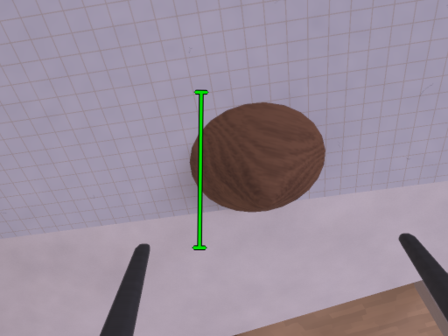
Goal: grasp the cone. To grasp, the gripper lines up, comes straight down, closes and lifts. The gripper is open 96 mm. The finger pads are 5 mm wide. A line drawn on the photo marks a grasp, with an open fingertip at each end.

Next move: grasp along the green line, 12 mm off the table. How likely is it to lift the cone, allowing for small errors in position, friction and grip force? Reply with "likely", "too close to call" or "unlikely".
unlikely
